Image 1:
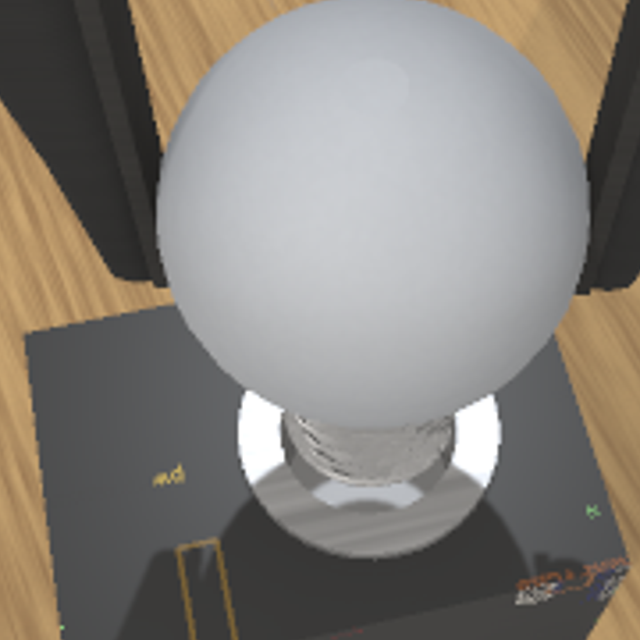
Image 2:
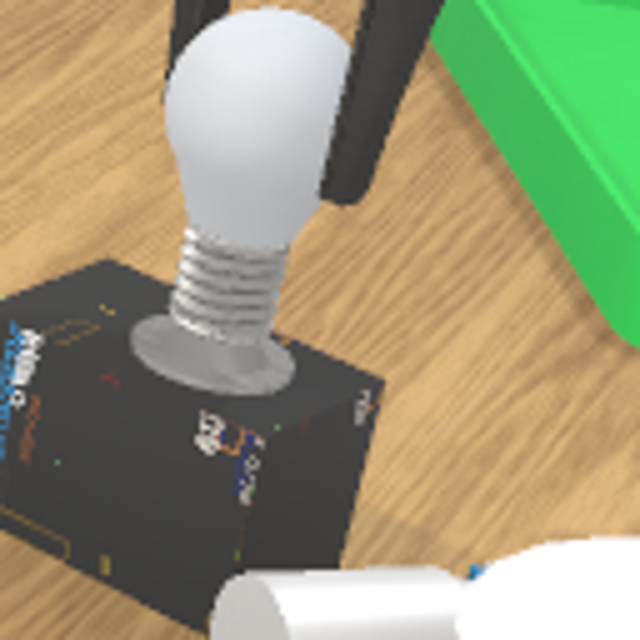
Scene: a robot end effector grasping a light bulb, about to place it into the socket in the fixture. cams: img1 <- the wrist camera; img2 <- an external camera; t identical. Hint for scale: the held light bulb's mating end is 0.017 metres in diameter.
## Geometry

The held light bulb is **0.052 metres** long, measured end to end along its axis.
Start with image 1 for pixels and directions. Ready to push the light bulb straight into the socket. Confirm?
Yes. It's lined up and straight, so push it straight in.
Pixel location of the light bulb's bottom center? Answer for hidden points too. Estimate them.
[368, 408]
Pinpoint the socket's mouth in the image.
[368, 427]
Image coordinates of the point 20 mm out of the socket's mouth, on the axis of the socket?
[370, 340]
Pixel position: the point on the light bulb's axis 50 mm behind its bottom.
[374, 104]
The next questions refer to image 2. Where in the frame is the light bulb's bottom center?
[219, 322]
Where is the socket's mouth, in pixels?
[212, 349]
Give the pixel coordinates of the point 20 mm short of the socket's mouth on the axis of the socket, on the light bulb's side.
[238, 235]
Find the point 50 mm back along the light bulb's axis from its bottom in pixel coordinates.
[286, 27]
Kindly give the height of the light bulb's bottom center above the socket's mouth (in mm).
4.9 mm
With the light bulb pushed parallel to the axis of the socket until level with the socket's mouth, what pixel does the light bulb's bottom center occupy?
[212, 349]
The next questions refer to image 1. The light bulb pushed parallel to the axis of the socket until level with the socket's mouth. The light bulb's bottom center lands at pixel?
[368, 427]
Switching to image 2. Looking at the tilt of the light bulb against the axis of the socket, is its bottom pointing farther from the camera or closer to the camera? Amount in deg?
0°
